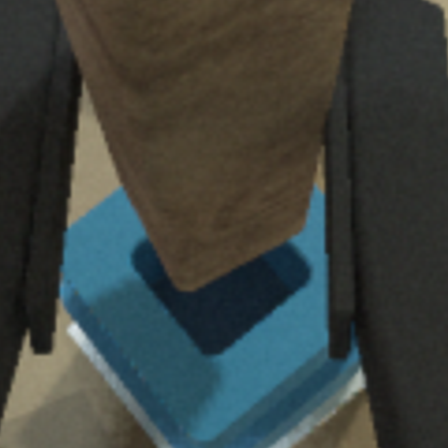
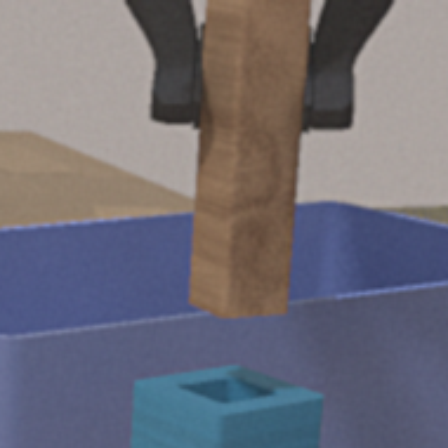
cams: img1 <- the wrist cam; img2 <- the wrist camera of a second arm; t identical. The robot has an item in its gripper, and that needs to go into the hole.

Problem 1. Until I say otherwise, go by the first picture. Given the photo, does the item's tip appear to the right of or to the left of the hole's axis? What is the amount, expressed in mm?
0.5 mm left
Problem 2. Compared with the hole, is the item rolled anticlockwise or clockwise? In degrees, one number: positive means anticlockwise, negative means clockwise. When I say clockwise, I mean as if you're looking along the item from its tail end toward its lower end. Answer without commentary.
-11
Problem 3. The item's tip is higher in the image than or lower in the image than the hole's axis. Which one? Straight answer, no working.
Higher
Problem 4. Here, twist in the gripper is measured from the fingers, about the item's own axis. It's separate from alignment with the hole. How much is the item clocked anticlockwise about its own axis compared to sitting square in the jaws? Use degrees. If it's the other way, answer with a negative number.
29
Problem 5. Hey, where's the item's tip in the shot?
[211, 197]
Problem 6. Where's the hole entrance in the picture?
[220, 265]
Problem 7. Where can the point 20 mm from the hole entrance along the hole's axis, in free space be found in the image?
[216, 224]
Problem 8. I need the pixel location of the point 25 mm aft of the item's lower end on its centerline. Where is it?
[204, 124]
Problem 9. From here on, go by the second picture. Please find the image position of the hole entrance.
[228, 389]
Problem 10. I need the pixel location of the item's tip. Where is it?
[237, 307]
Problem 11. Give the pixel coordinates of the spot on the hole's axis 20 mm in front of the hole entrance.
[236, 274]
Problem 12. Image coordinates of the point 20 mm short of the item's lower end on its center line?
[245, 187]
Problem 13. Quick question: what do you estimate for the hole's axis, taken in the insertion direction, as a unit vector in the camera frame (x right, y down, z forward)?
[-0.03, 0.93, 0.37]
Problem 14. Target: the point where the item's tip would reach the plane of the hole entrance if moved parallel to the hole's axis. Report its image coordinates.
[231, 394]
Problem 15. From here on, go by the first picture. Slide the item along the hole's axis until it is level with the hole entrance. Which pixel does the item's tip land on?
[214, 230]
